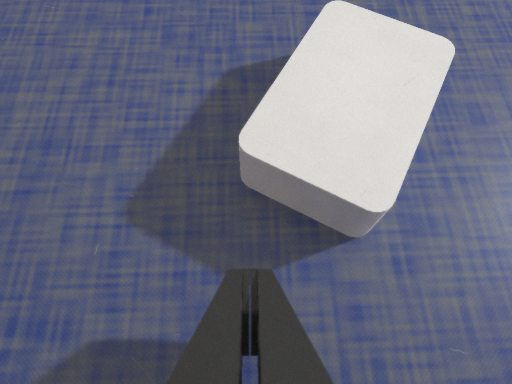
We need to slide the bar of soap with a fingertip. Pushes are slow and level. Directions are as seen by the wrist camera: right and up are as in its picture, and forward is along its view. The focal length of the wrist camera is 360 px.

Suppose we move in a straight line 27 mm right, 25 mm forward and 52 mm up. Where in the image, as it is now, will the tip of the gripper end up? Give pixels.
(321, 140)

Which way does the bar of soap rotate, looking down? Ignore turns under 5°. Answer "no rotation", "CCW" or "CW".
no rotation
